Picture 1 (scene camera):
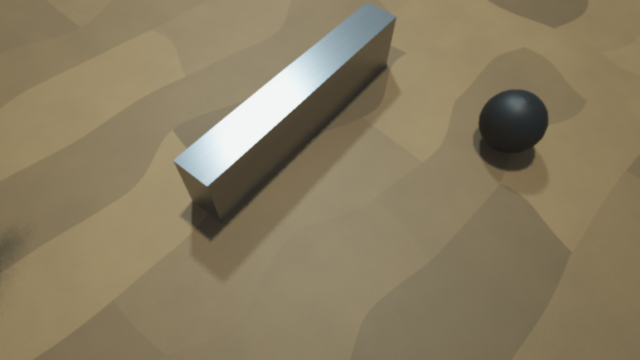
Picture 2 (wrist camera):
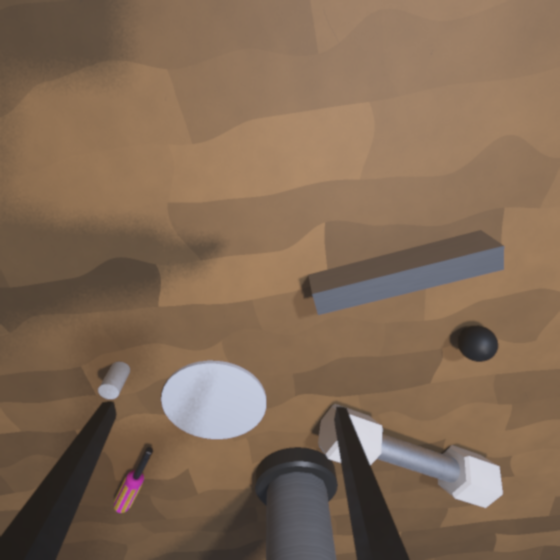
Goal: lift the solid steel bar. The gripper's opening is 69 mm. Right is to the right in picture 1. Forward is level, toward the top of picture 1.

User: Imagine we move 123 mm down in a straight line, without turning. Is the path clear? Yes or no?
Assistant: Yes
